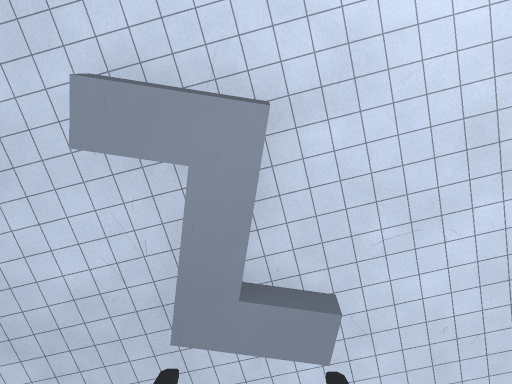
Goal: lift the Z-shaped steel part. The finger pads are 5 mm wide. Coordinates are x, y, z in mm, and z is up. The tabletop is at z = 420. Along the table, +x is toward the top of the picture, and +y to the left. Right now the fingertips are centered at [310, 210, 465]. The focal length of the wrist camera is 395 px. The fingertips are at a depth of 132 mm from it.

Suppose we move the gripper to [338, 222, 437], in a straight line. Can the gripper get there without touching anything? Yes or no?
Yes

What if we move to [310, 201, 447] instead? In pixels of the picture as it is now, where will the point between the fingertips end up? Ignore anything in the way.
[277, 338]

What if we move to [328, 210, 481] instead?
[251, 366]
